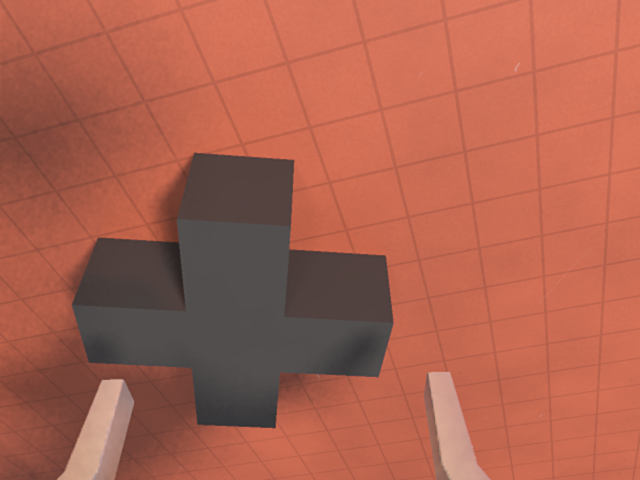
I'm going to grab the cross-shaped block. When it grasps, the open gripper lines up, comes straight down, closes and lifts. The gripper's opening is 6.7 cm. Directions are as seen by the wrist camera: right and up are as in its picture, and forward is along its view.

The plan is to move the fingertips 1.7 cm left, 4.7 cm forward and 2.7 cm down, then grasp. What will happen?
The fingers miss it, and close on air.
